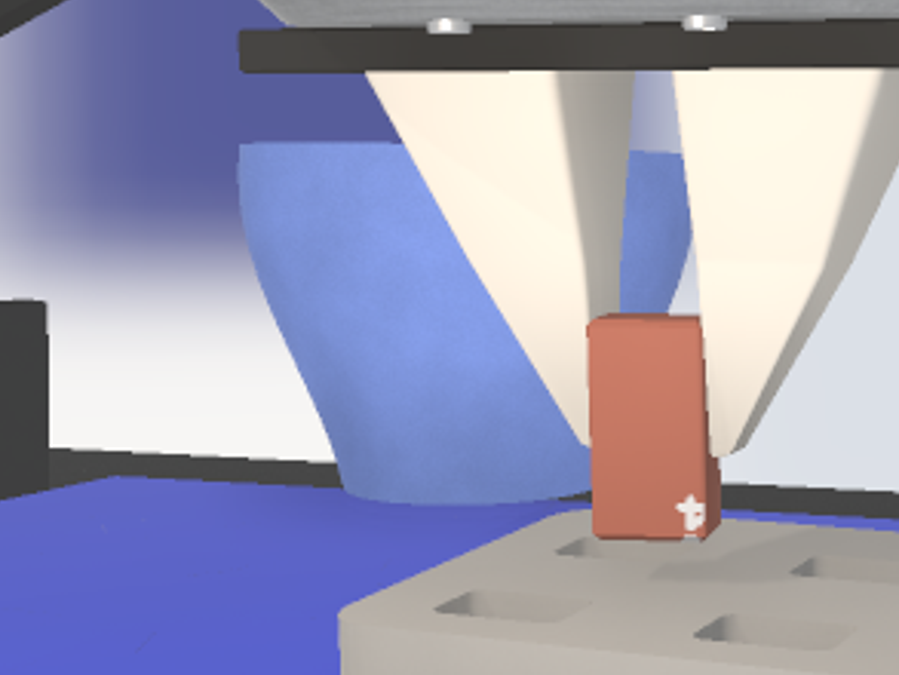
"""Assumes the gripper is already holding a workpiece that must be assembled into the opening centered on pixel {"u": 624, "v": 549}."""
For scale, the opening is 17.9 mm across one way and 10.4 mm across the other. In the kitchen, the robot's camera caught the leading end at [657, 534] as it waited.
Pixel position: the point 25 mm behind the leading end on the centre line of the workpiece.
[652, 345]
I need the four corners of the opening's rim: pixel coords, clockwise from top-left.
[548, 553], [586, 535], [699, 544], [664, 564]
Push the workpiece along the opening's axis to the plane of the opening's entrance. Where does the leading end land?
[659, 577]
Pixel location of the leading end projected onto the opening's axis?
[623, 509]
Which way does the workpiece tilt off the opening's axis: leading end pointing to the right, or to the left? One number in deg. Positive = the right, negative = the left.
0
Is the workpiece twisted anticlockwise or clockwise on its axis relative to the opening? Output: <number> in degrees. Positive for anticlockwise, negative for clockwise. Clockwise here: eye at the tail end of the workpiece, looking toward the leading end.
11
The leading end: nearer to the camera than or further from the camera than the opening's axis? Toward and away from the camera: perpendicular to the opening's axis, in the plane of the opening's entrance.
Nearer
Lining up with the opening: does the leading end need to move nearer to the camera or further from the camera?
Further
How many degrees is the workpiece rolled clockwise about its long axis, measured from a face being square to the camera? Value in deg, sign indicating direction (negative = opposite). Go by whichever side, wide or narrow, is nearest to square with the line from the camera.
17
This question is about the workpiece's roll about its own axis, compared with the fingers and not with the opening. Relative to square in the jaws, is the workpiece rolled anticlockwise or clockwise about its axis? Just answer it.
Anticlockwise
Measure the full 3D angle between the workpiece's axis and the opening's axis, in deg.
0°
